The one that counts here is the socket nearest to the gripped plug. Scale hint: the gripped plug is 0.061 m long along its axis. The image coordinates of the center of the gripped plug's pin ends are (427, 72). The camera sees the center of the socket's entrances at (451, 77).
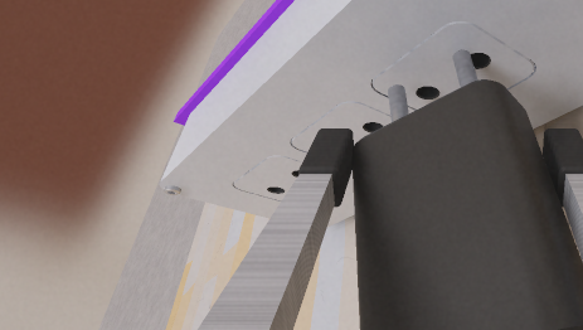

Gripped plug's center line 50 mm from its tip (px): (474, 298)
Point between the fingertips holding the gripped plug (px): (448, 145)
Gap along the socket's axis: 2 mm
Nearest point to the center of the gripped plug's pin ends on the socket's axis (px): (451, 84)
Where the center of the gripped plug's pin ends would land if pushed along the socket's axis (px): (428, 64)

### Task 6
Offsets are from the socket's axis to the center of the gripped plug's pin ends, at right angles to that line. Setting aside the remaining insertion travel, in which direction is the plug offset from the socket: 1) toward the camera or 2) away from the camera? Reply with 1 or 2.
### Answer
1

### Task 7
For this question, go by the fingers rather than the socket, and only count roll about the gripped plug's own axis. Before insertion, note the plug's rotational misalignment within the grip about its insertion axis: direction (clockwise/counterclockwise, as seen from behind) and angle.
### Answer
Counterclockwise, 30.1°

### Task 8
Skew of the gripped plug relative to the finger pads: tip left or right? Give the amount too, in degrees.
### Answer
Left, 10.7 deg

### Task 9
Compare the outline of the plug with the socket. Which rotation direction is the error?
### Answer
Clockwise

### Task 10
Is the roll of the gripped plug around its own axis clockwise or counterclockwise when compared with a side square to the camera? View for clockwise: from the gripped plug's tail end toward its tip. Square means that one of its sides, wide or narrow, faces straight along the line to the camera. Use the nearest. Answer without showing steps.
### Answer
Counterclockwise

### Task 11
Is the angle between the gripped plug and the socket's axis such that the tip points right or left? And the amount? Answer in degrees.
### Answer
Left, 10.7 deg

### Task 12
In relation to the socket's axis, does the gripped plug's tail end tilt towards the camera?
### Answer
Yes
